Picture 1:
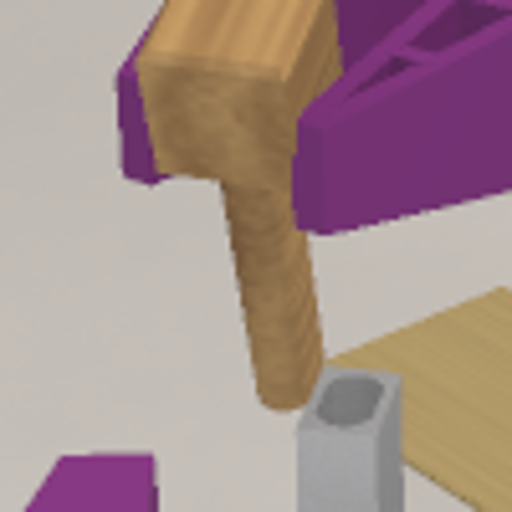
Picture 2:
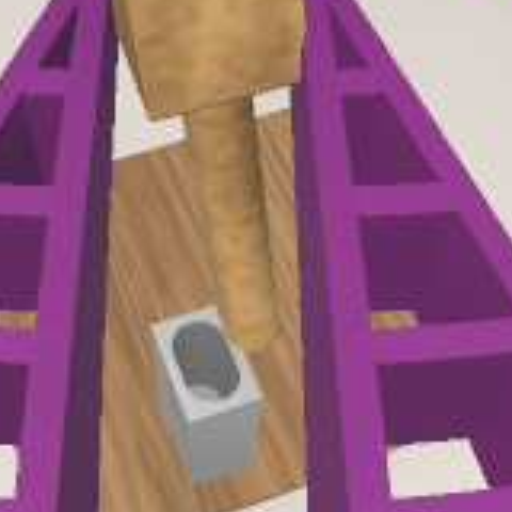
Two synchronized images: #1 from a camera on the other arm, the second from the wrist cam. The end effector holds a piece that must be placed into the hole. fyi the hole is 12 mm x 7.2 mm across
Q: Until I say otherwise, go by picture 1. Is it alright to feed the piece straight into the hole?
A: No. Swing the piece's top 4° to the right and 19° away from the viewer, pivoting on its tip. Twist it 4° anticlockwise, as seen from its top. Shift the piece 7.1 mm to the right and 0.6 mm away from the viewer. Then push it straight in.
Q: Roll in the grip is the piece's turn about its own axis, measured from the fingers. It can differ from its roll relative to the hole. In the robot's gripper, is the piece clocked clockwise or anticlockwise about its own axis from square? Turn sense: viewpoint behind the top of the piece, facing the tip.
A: anticlockwise
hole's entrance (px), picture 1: (349, 400)
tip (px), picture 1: (291, 374)
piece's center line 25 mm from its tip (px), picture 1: (269, 235)
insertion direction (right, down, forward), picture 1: [0.01, 0.91, 0.42]
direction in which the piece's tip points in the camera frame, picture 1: [0.08, 0.72, 0.69]
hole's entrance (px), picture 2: (205, 361)
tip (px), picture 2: (248, 317)
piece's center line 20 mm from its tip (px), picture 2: (231, 209)
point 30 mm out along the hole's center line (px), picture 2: (206, 267)
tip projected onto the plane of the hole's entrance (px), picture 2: (247, 329)
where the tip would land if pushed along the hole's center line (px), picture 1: (292, 404)
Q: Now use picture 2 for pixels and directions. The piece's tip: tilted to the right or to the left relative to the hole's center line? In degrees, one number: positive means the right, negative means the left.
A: 8
